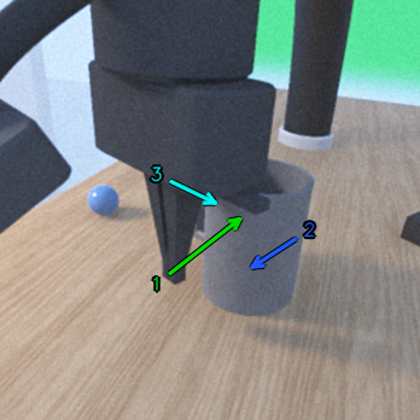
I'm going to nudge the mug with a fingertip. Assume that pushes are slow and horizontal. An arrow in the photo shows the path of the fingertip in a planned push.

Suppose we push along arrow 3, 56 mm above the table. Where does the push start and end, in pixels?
From (170, 181) to (214, 202)

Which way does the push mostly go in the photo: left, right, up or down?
right

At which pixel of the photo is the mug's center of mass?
(246, 237)

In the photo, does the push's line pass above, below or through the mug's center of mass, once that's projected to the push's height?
Through it

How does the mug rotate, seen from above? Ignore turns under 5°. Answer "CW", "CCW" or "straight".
straight
